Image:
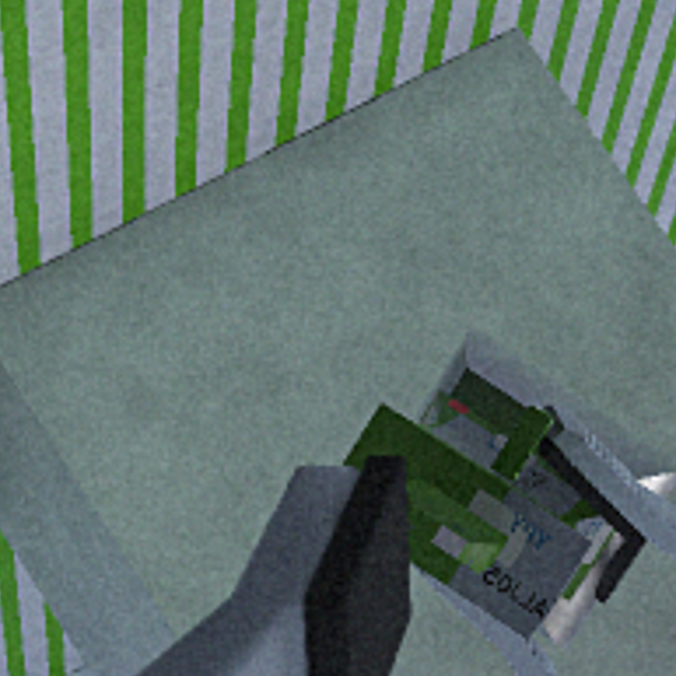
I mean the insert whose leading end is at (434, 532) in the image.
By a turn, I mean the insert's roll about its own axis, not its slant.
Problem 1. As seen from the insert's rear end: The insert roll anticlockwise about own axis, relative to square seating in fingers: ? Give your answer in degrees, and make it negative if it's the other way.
-17.2

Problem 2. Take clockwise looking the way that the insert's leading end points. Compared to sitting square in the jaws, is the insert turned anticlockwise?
No
